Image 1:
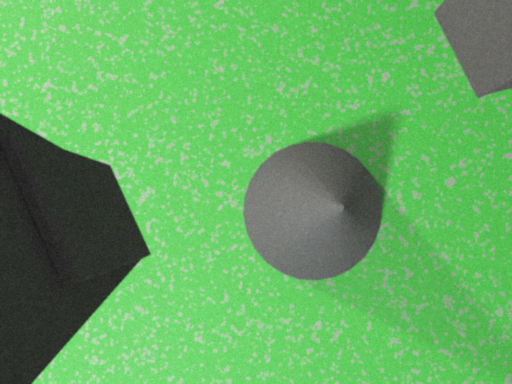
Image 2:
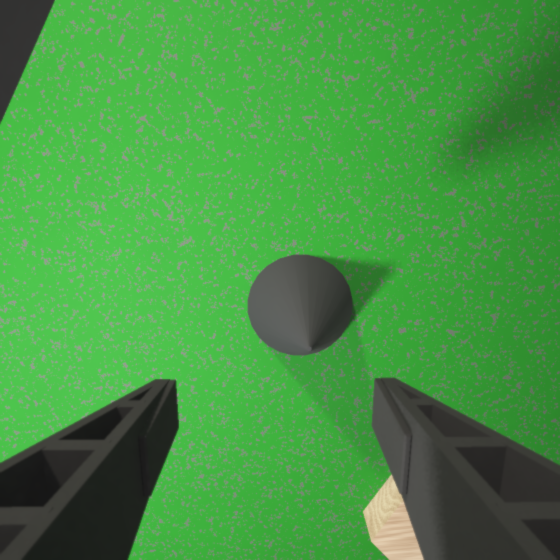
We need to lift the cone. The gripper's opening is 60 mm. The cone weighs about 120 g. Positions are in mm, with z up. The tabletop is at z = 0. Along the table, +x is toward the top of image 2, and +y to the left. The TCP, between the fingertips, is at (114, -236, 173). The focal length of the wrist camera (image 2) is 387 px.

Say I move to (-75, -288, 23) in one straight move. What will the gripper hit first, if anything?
The pentagonal block
